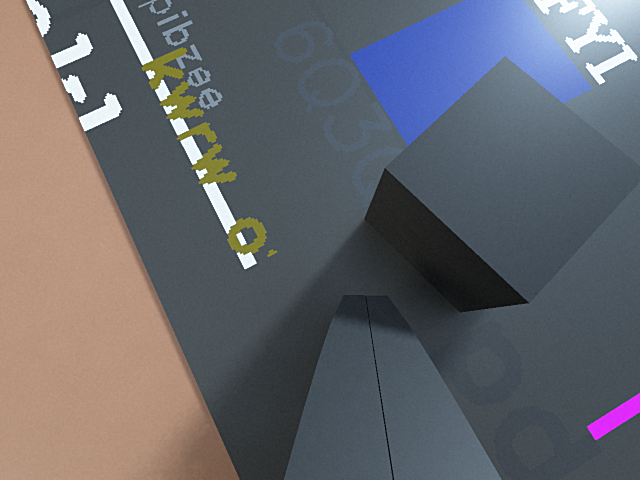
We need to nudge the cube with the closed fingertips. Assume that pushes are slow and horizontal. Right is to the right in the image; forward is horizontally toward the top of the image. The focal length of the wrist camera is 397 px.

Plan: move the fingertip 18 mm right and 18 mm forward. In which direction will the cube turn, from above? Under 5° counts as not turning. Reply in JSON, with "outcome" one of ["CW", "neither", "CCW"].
{"outcome": "neither"}

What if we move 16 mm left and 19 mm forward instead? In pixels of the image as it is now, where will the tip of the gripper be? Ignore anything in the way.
[293, 234]

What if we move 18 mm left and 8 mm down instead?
[285, 317]

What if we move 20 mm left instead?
[275, 315]

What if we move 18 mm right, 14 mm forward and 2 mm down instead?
[437, 256]

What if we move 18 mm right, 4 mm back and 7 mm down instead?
[434, 332]
